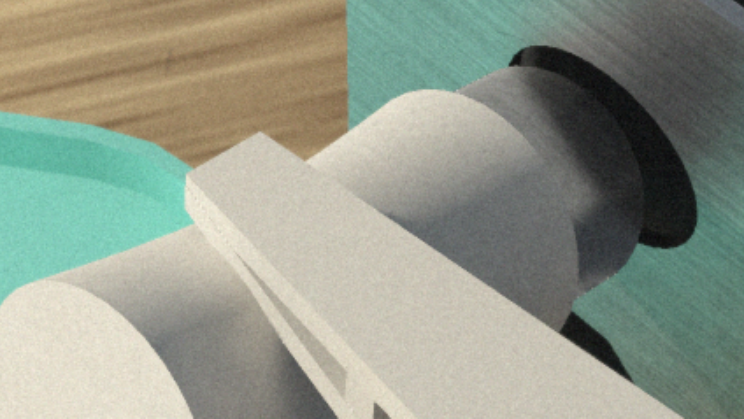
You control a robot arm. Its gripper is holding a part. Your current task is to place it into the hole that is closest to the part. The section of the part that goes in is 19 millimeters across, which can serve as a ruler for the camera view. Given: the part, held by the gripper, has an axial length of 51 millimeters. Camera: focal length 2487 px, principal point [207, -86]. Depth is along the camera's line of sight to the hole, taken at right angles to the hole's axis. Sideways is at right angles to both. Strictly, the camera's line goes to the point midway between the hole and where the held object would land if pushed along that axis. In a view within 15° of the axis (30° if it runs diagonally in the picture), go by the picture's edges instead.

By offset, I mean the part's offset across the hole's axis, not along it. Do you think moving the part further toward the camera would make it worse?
No
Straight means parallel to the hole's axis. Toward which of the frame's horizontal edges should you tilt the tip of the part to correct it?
Toward the top edge
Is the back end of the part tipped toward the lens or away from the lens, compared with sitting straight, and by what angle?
Toward the lens, 20°
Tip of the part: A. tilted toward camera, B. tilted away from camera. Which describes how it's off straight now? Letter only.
B
